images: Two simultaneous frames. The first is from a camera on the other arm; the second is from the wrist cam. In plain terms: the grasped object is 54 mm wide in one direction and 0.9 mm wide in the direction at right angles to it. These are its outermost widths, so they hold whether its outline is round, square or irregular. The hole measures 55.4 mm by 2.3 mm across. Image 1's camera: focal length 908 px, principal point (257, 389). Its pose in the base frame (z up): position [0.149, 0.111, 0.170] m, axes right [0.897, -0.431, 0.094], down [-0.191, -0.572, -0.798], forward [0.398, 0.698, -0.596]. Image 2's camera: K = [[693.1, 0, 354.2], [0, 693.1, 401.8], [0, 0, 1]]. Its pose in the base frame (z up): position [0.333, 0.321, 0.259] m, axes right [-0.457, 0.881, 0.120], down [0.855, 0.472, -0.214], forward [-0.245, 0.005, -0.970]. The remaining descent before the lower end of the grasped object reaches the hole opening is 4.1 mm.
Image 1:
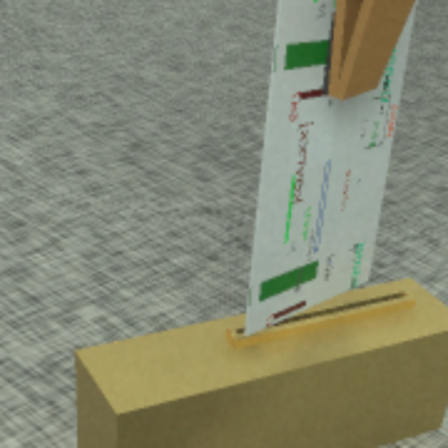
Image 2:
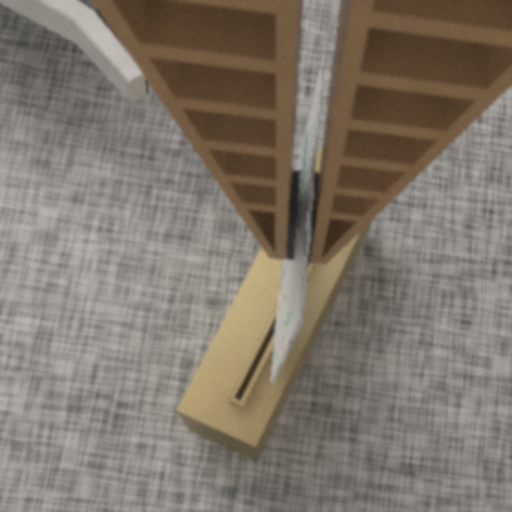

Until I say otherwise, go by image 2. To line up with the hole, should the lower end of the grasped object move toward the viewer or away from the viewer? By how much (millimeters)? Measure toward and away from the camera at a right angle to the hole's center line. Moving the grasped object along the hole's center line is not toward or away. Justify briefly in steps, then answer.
Image 2: tip at (279, 302), hole at (274, 324)
Image 1: tip at (310, 306), hole at (325, 311)
Let g be the gap along the axis, d the offset away from image 2's camera, and s the offset to the right in image 2
s ≈ 1.1 mm
In image 2 it looks 7.4 mm out along the axis: 0.32 g + 0.95 d - 0.01 s = 7.4
In image 1 it looks 0.8 mm out along the axis: 0.86 g - 0.45 d + 0.25 s = 0.8
Solving: g = 4.0 mm, d = 6.5 mm
Answer: Toward, 6.5 mm
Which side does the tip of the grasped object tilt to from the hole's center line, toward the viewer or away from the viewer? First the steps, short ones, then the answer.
If it were straight, the grasped object would be seen about 21° from end-on
It's seen about 16° from end-on
Its rear end leans 21 - 16 = 5° toward the viewer, so its tip points away from the viewer
Answer: Away
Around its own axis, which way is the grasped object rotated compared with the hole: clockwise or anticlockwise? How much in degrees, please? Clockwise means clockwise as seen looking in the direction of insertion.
Anticlockwise, 21°
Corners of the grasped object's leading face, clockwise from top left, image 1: (247, 333), (363, 281), (365, 282), (250, 335)
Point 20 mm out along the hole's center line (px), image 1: (336, 246)
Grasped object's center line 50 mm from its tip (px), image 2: (294, 250)
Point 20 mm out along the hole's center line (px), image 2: (275, 303)
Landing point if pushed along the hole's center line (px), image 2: (278, 306)
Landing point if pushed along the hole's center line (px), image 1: (309, 319)
